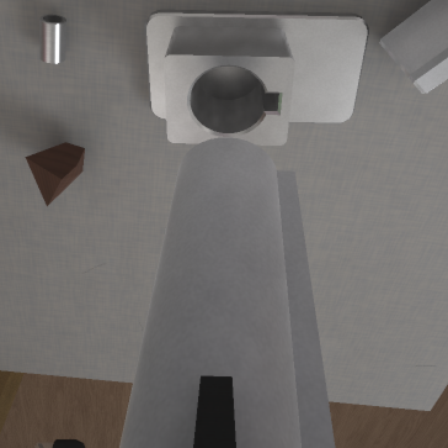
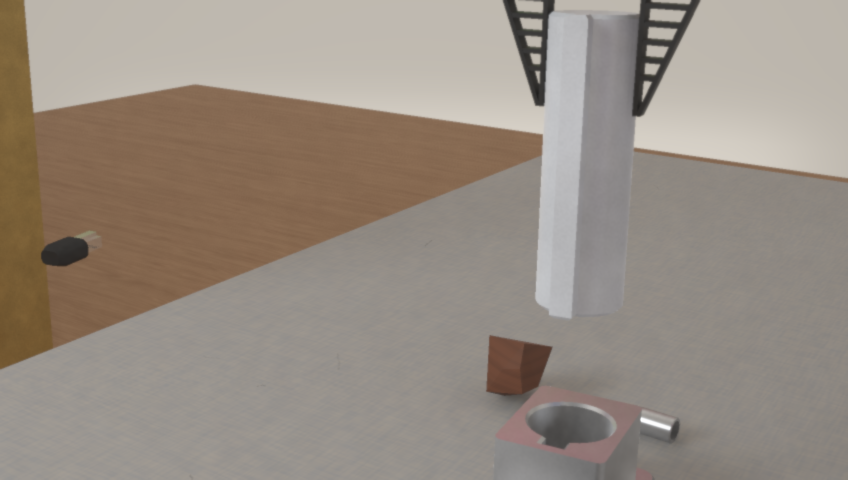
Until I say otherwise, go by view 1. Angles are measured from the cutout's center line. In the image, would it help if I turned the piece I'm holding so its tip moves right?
No
